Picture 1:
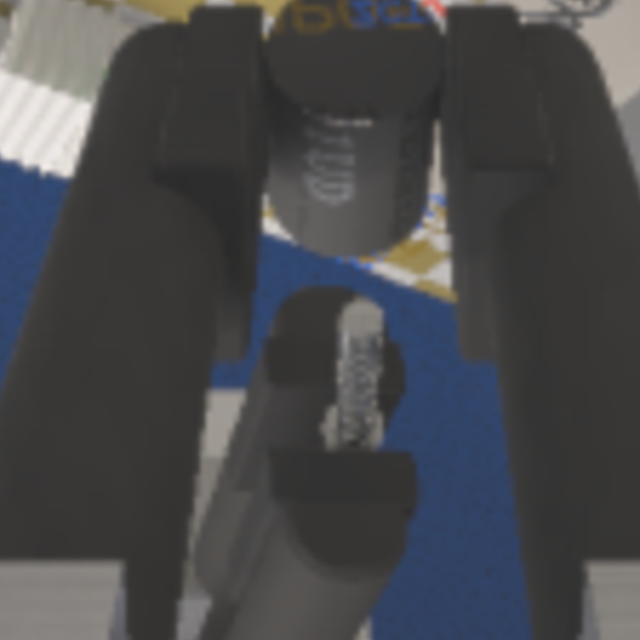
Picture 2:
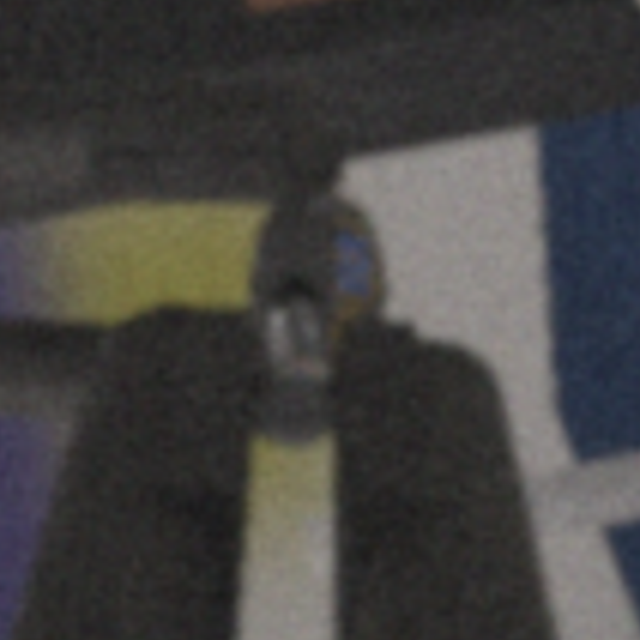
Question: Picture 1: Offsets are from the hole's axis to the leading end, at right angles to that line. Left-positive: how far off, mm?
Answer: -3.0 mm
